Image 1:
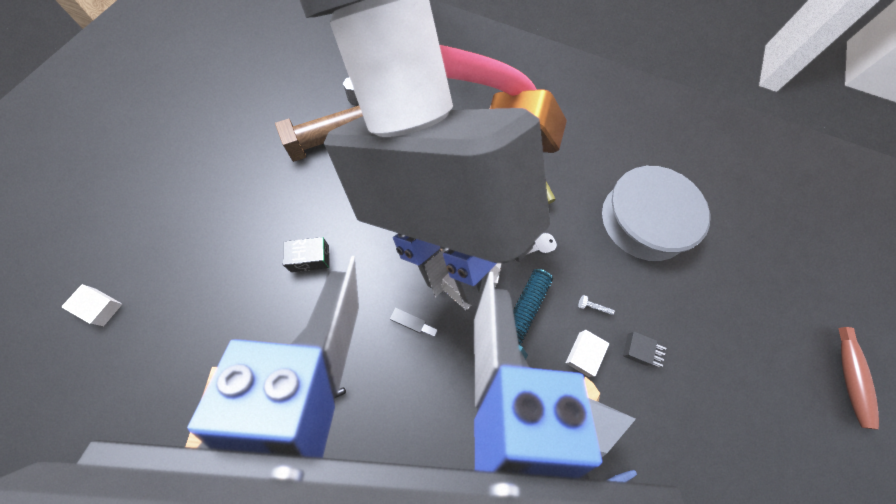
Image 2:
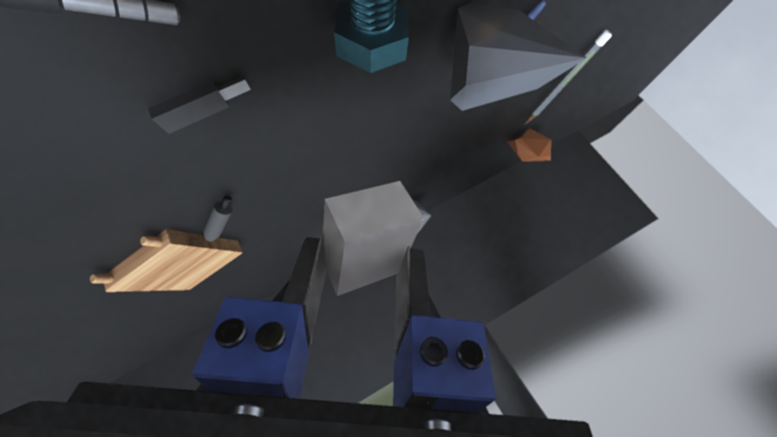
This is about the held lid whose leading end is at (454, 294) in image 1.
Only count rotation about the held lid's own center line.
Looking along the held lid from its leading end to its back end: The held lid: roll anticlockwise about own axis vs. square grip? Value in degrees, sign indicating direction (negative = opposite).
-30
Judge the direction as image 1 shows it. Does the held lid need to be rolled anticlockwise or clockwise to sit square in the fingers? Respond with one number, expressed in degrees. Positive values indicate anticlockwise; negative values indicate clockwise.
30
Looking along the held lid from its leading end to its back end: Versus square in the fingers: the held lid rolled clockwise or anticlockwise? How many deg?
clockwise, 30°
